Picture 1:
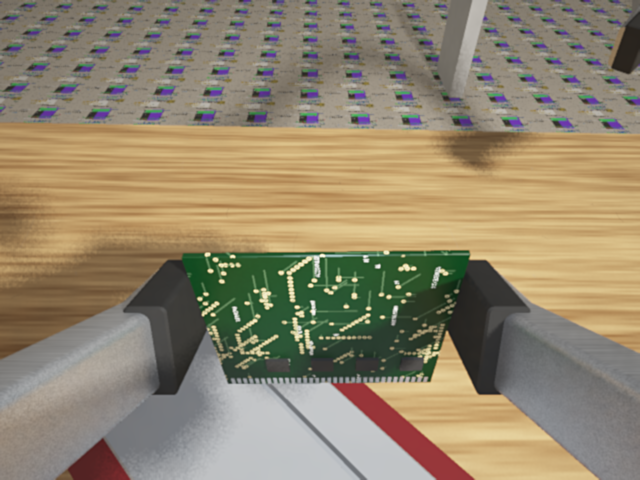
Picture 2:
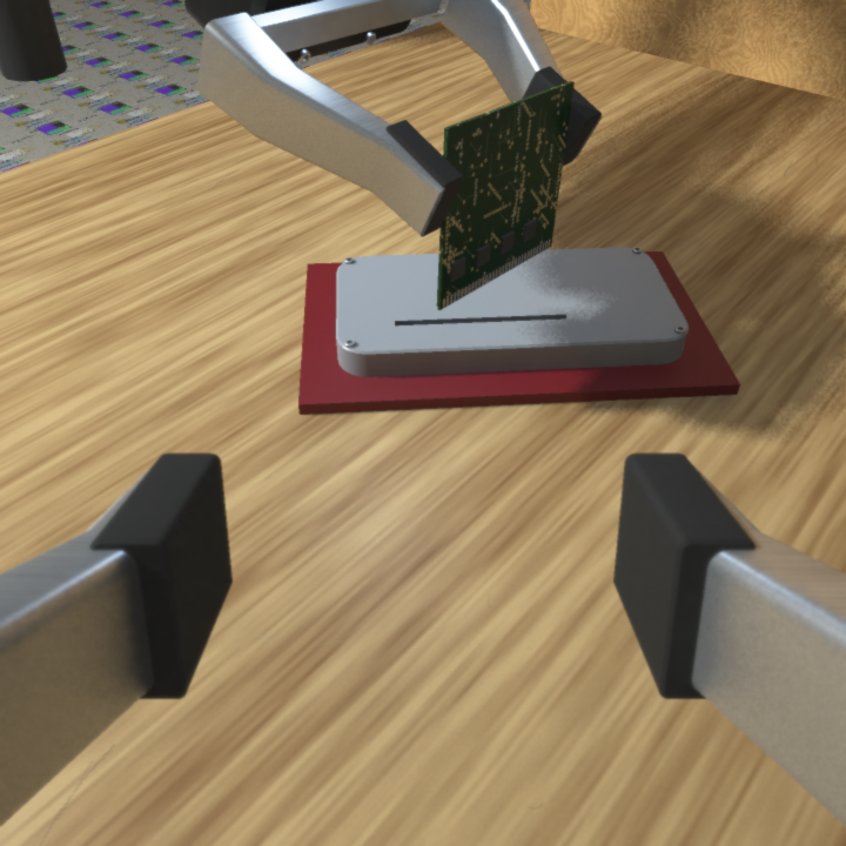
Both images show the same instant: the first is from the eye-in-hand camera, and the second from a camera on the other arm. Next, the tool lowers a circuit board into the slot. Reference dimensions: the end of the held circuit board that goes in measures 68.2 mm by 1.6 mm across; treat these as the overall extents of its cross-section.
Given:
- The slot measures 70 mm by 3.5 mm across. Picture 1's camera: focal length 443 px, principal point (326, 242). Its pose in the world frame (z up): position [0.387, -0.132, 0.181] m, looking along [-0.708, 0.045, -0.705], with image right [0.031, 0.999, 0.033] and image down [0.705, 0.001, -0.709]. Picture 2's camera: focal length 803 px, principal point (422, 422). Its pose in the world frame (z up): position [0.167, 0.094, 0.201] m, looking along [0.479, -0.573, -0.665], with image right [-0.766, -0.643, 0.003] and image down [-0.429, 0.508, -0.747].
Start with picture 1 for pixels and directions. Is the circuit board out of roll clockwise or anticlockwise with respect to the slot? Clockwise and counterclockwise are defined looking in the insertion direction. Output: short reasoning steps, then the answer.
Across its leading end, its midline runs from (232, 382) to (426, 380)
Matched to the slot, that would run from (265, 325) to (407, 451)
So it's rolled about 44° anticlockwise
=> anticlockwise
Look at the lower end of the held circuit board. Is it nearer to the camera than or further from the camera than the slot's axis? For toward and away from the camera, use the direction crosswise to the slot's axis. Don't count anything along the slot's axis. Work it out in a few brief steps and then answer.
Picture 1: leading end at (329, 381), slot at (318, 436)
Picture 2: leading end at (497, 276), slot at (481, 319)
Let g be the gap along the axis, d the offset away from picture 1's camera, and s the offset to the right in picture 1
s ≈ 2.7 mm
In picture 1 it looks 17.3 mm out along the axis: 0.37 g + 0.93 d - 0.02 s = 17.3
In picture 2 it looks 16.6 mm out along the axis: 0.83 g - 0.36 d - 0.43 s = 16.6
Solving: g = 25.2 mm, d = 8.7 mm
=> further
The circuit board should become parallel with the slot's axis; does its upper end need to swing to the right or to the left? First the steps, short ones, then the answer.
Leading end at (329, 381)
50 mm back along its center line: (326, 288)
If it were straight, that would be at (335, 286)
The difference has a component of 9.4 px to the left
At about 3.87 px/mm, that's 9.4 / 3.87 = 2.4 mm
Its upper end leans asin(2.4 / 50) = 3° that way, so its leading end points to the right
=> right
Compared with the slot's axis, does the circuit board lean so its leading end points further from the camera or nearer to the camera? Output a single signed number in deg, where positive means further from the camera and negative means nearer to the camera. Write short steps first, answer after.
If it were straight, the circuit board would be seen about 28° from end-on
It's seen about 27° from end-on
Its upper end leans 28 - 27 = 1° nearer to the camera, so its leading end points further from the camera
=> 1
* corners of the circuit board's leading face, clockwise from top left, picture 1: (232, 379), (425, 378), (426, 382), (231, 384)
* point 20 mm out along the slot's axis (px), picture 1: (319, 412)
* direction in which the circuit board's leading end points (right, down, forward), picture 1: [0.02, 0.70, 0.71]
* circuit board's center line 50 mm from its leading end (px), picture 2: (510, 143)
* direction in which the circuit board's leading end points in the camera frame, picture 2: [-0.03, 0.77, 0.63]
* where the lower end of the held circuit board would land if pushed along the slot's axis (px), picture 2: (493, 331)
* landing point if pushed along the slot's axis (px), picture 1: (326, 413)
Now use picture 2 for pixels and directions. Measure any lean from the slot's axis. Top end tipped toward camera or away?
away
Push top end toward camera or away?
toward
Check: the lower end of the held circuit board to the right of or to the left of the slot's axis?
right
